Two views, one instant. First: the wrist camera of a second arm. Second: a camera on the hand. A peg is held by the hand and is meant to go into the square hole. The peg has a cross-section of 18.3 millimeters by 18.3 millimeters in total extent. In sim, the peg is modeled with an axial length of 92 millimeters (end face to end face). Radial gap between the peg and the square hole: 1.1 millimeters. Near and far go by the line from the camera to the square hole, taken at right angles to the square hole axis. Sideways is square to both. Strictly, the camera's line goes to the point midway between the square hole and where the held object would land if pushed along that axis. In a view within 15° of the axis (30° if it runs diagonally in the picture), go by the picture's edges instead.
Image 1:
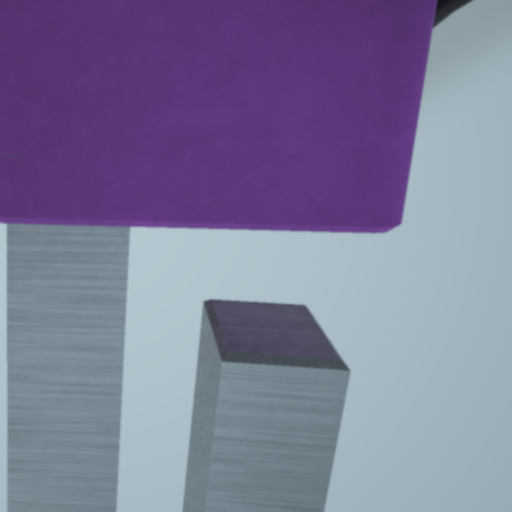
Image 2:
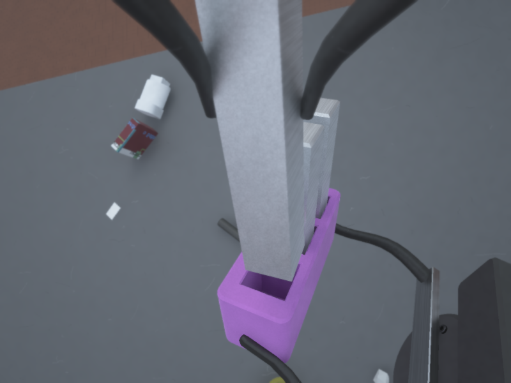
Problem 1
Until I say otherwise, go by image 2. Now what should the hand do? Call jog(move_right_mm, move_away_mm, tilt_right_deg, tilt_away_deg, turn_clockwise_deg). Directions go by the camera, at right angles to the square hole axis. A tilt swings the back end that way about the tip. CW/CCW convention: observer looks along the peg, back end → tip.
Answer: jog(-2.0, 7.6, 3, -1, 4)
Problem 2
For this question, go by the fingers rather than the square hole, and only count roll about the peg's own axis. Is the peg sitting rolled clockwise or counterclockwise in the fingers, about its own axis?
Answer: clockwise
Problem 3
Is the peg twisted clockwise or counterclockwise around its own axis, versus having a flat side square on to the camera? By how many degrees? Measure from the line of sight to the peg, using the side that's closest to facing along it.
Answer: 23° clockwise
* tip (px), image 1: (269, 326)
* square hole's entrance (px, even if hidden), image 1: (233, 203)
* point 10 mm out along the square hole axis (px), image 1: (228, 261)
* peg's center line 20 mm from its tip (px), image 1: (255, 429)
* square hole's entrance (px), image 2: (271, 273)
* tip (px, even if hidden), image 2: (275, 259)
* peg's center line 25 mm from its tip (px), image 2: (271, 210)
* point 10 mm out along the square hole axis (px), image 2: (271, 258)
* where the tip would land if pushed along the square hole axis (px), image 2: (276, 287)
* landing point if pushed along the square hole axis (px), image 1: (282, 212)
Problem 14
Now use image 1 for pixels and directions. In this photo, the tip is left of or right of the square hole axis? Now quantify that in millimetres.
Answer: 7.4 mm right
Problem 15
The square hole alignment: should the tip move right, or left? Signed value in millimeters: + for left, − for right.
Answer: +7.4
